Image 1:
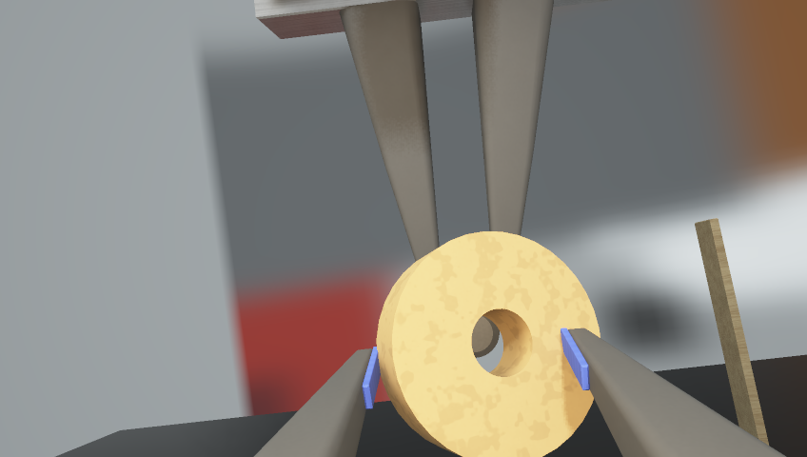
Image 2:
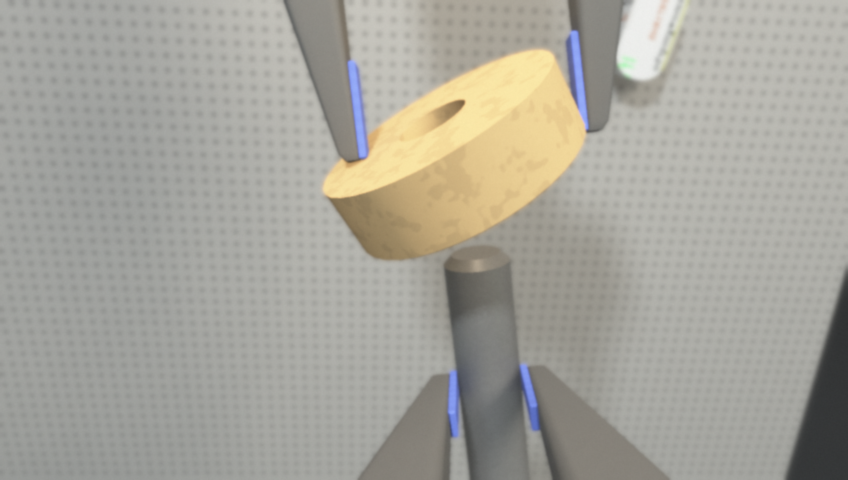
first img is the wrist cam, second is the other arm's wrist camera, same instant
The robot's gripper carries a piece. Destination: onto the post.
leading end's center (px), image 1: (476, 344)
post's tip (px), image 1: (473, 333)
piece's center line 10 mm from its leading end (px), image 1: (494, 343)
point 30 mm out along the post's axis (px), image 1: (478, 359)
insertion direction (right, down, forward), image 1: [0.10, 0.01, 1.00]
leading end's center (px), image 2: (467, 181)
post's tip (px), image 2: (475, 252)
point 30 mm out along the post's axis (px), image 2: (459, 100)
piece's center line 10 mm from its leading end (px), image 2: (442, 138)
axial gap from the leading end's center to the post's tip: 15 mm
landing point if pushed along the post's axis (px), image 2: (475, 252)
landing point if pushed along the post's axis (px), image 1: (474, 333)

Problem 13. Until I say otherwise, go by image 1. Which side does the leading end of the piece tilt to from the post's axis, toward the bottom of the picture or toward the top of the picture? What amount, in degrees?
13 degrees down

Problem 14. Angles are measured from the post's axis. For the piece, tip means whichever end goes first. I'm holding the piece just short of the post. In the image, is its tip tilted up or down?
Down

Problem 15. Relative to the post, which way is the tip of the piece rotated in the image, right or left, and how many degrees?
Left, 21 degrees

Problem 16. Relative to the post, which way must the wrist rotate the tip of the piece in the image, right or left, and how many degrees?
Right, 21 degrees
